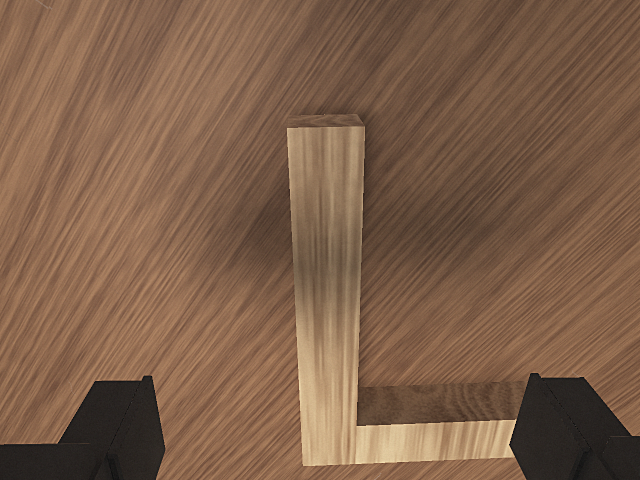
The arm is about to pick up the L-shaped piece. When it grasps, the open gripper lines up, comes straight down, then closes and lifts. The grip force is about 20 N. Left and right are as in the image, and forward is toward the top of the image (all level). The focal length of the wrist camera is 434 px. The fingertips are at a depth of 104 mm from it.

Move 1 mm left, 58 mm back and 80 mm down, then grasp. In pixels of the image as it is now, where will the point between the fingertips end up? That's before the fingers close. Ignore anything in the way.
(322, 369)

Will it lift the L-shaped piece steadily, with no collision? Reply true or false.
true

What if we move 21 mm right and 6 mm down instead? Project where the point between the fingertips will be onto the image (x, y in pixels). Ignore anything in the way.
(424, 391)

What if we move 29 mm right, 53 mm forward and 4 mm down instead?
(493, 192)

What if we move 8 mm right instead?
(374, 410)
